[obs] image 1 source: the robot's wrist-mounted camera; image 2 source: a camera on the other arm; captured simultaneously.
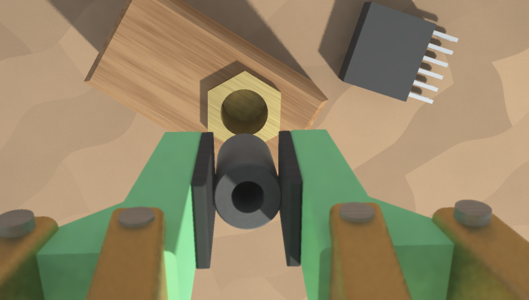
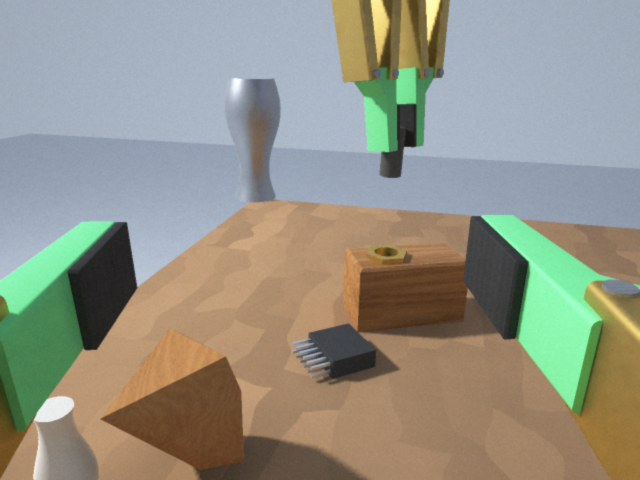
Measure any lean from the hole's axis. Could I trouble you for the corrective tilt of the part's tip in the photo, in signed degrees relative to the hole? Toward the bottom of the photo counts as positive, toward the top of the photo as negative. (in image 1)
-3°
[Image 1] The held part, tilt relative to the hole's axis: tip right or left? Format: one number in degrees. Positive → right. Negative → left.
-1
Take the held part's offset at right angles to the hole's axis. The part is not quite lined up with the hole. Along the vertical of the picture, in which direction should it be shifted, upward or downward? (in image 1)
Upward
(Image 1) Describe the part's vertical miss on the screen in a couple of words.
Too far down
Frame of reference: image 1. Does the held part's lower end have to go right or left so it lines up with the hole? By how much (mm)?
0.0 mm
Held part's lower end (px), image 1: [244, 160]
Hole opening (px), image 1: [244, 113]
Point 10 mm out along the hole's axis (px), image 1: [244, 119]
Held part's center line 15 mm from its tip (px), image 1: [246, 177]
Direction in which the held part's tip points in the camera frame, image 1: [-0.06, -0.23, 0.97]
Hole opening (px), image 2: [386, 251]
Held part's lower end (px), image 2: [390, 175]
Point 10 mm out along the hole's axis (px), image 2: [387, 237]
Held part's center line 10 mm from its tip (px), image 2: [391, 158]
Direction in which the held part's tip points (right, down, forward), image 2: [-0.03, 0.92, 0.40]
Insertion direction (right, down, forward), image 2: [-0.02, 0.94, 0.35]
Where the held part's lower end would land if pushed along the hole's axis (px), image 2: [385, 251]
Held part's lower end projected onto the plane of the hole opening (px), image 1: [244, 116]
